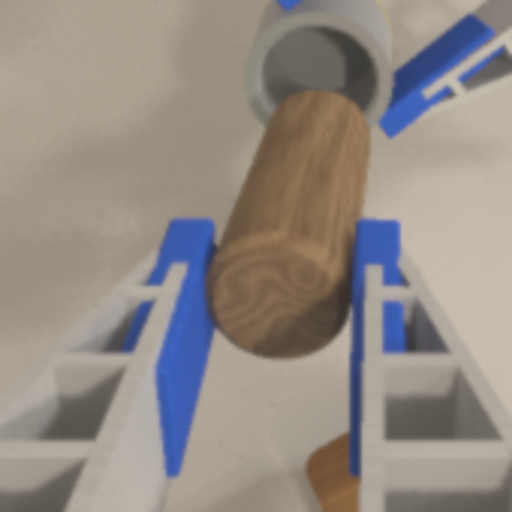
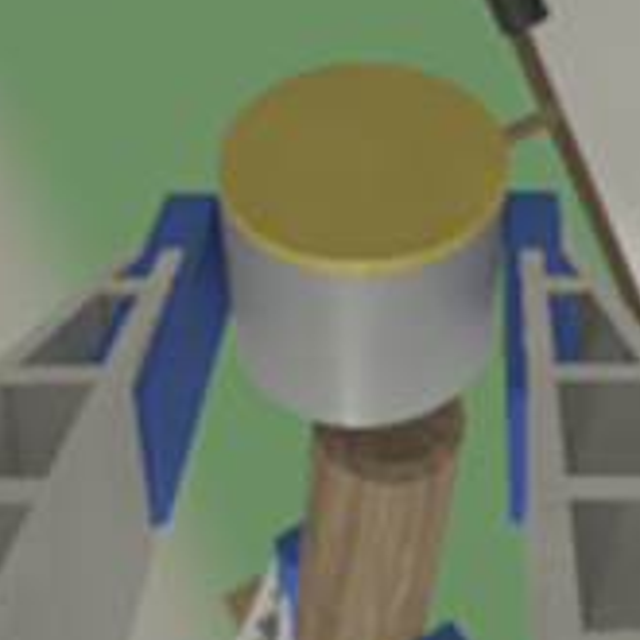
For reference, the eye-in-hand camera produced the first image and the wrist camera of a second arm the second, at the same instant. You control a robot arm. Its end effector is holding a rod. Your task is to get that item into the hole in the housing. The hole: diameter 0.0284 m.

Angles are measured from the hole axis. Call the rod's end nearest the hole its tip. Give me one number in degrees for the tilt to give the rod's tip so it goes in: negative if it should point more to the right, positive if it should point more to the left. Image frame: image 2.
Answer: +4.9°
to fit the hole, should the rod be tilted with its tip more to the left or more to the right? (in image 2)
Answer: left
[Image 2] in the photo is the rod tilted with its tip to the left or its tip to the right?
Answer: right
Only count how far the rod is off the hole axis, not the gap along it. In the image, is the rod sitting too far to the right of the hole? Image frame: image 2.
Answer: Yes
